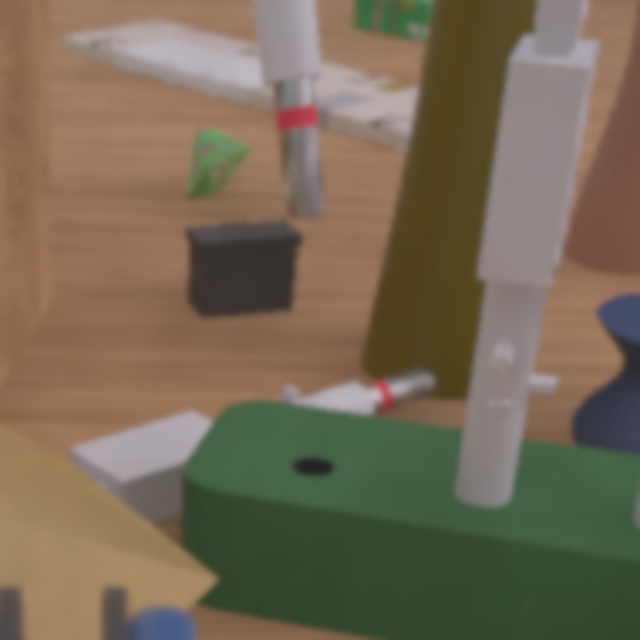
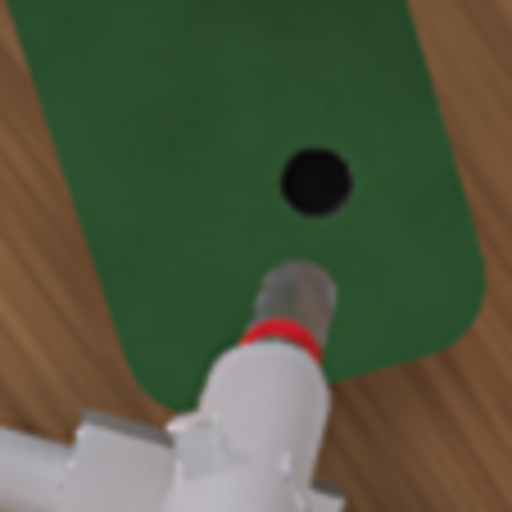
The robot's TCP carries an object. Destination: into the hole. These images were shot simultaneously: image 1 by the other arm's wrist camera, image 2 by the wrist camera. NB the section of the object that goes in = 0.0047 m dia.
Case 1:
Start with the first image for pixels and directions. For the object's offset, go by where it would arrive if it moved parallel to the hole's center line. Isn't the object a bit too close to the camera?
No
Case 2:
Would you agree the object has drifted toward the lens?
No
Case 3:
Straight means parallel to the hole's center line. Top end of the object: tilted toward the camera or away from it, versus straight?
Away
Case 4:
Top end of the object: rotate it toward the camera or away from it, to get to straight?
Toward
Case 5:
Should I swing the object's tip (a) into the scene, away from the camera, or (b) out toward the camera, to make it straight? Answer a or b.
a
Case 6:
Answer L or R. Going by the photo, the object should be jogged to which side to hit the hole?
R
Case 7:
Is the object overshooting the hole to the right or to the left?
left
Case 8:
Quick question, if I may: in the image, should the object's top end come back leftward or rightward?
It should come back 11.4° rightward.
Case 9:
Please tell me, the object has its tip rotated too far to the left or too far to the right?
Too far to the right.
